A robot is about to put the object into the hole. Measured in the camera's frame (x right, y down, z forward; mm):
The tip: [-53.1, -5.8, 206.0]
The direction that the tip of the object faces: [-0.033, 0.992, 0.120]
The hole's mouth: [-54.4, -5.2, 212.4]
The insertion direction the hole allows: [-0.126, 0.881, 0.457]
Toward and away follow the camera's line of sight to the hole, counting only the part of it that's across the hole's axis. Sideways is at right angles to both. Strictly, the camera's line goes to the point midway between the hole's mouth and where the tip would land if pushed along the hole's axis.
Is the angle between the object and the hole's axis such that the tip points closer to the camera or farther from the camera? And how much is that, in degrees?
21° closer
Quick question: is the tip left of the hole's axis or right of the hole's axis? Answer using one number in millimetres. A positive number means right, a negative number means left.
0
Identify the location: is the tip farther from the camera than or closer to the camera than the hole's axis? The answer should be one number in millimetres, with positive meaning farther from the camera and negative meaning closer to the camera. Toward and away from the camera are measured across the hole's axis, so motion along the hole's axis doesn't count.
-5
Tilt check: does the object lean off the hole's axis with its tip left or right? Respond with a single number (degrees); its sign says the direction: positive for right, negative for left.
0
